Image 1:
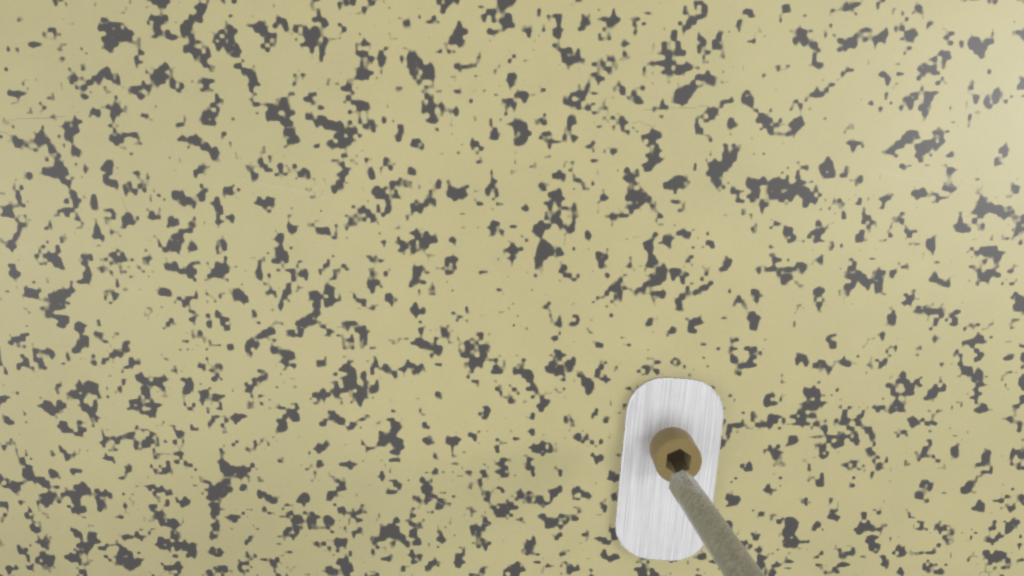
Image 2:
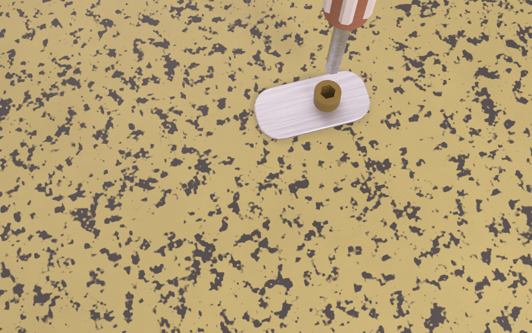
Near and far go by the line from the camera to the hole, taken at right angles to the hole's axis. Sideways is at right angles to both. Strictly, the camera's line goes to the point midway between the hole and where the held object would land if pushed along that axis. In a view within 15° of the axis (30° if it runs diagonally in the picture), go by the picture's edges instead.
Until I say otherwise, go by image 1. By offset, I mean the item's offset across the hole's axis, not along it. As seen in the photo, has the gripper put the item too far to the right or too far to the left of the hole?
It has put it too far to the left.

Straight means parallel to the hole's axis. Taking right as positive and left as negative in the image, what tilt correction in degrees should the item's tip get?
5°

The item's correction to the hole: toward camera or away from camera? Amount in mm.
Away from camera, 3.4 mm.

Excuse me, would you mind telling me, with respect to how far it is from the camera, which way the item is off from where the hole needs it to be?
Too near the camera

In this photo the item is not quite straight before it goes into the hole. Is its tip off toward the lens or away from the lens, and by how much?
Toward the lens, 3°

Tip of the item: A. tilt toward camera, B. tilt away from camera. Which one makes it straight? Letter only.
B
